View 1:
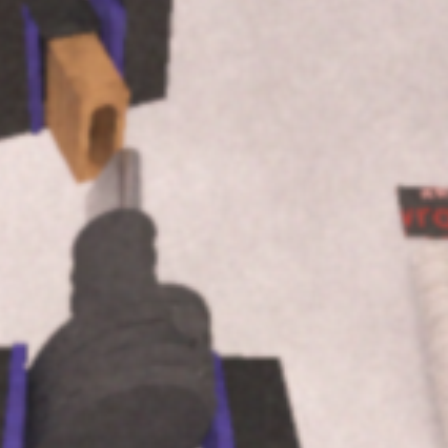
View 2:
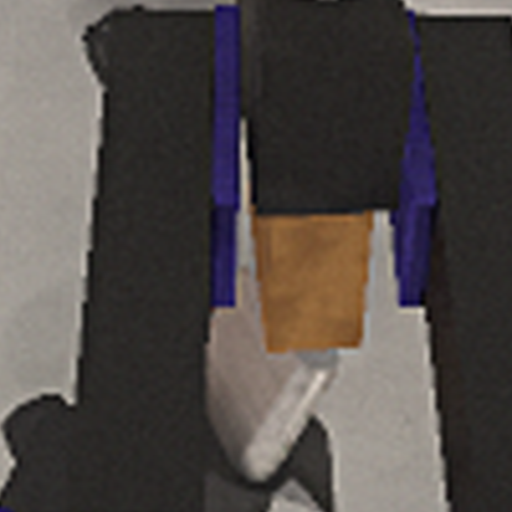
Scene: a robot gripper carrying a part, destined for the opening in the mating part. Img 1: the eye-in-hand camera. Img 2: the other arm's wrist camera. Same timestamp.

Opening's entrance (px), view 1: (101, 139)
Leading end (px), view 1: (113, 175)
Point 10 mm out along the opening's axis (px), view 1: (127, 187)
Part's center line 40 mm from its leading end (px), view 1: (113, 418)
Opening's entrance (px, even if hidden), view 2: (302, 273)
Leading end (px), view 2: (293, 310)
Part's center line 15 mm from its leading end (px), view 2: (219, 434)
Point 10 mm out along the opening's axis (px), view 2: (296, 366)
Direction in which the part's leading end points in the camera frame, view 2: [0.43, -0.79, -0.43]
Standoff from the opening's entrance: 5.7 mm
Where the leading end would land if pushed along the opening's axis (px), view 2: (296, 256)
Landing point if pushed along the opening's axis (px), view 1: (99, 149)

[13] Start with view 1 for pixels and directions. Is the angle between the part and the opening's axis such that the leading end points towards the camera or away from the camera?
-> Away

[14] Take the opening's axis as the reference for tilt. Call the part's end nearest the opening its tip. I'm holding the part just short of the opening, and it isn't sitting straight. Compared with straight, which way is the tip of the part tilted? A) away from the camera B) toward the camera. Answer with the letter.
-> A

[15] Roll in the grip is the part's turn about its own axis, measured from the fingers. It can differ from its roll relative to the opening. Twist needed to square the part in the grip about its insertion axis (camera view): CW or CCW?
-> CCW

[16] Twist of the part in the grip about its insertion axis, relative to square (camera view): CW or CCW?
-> CW

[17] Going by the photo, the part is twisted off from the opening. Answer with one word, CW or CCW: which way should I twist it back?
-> CCW

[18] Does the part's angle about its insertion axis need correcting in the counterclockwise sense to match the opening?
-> Yes.

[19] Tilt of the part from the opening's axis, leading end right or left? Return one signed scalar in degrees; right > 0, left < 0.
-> 20

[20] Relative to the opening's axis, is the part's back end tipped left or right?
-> Left

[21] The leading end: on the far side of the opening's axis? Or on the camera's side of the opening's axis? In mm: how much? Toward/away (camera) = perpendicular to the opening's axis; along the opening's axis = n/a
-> Far side, 1.5 mm

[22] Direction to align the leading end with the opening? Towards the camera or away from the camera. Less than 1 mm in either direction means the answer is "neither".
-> Towards

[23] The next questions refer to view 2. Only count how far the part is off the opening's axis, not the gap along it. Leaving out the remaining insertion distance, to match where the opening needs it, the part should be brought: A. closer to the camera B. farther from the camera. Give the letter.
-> A

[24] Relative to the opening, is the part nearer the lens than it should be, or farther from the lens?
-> Farther
